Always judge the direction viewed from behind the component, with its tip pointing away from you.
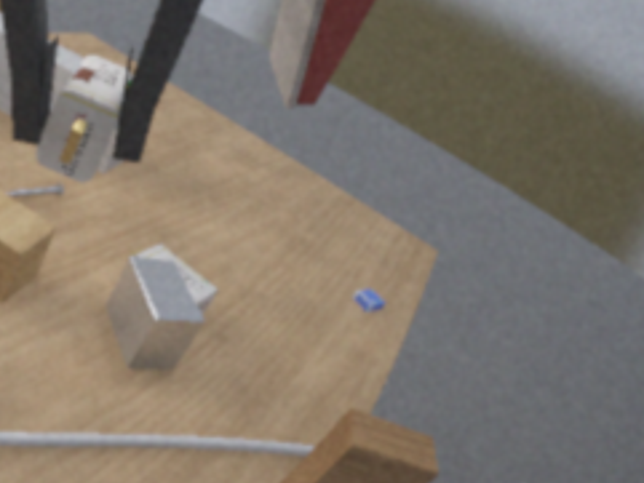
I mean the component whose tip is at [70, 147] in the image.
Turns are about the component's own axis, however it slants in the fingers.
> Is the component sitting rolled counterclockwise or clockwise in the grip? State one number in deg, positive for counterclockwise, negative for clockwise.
14

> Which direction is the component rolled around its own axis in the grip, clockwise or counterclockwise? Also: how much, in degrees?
14 deg counterclockwise
